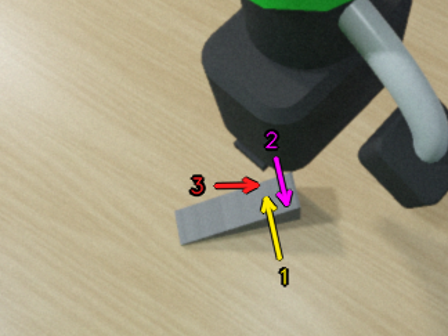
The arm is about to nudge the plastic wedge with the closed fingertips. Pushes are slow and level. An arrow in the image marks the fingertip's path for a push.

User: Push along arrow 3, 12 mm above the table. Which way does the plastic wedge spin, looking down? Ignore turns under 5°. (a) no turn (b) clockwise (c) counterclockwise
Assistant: a
